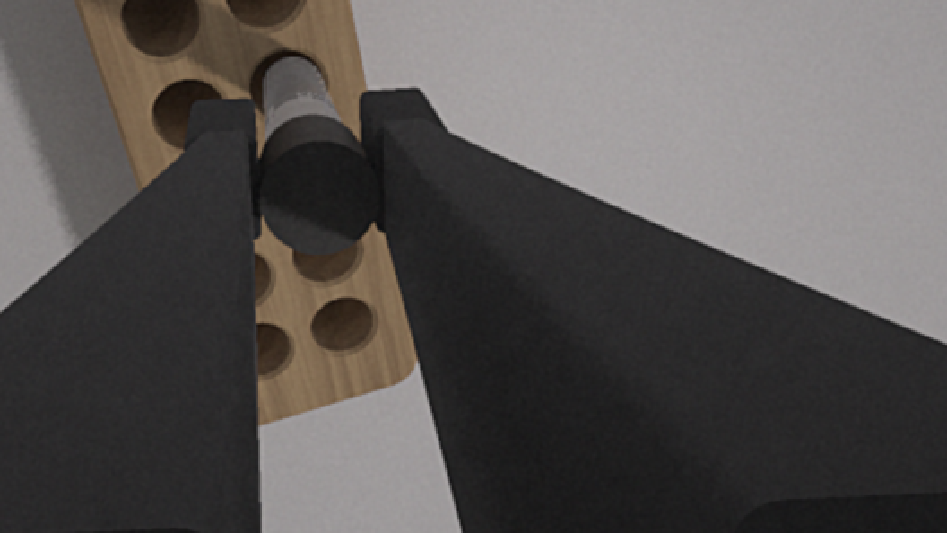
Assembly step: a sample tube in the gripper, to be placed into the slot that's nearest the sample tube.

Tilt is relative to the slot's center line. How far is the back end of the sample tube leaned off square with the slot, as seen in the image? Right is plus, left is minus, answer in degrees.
-10°
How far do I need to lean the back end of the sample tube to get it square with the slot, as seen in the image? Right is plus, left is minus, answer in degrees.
10°
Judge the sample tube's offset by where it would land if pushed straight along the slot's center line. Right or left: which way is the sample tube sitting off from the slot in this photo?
right
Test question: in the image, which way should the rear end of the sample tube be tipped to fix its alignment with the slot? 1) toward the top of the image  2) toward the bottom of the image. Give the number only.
2
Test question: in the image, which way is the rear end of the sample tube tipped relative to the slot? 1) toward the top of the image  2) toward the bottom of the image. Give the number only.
1
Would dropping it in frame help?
Yes
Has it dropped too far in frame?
No
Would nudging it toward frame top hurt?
Yes
